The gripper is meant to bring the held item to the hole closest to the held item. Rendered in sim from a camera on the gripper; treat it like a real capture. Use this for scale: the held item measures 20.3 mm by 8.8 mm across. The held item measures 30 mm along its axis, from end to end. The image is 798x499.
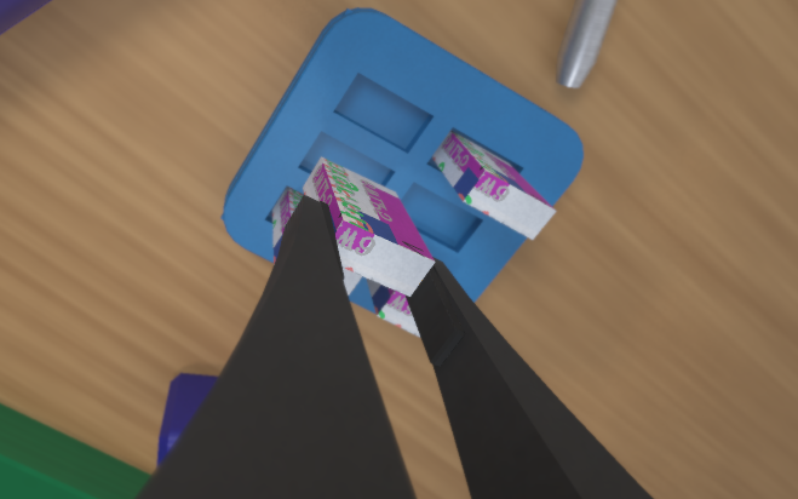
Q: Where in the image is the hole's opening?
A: (346, 169)

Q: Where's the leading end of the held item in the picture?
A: (349, 189)

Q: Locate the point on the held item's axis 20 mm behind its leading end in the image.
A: (367, 233)

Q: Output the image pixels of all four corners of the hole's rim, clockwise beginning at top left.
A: (321, 130), (395, 171), (371, 206), (297, 167)

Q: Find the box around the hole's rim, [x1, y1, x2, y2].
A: [297, 130, 395, 206]

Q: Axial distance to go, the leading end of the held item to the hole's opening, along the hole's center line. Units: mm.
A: 22.2 mm

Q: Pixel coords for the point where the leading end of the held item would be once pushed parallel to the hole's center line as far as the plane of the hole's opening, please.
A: (338, 155)

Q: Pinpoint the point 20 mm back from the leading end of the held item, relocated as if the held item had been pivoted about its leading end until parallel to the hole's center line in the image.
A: (362, 230)

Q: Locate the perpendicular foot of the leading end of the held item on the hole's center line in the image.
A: (358, 205)

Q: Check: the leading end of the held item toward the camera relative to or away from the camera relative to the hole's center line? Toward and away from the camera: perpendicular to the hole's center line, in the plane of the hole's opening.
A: toward

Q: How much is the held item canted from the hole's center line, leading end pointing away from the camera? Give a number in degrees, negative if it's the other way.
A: -3

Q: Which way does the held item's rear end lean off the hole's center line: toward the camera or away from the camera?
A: away

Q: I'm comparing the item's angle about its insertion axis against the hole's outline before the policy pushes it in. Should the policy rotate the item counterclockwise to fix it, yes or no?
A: No.

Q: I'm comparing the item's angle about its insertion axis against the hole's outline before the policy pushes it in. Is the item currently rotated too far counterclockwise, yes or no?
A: Yes.
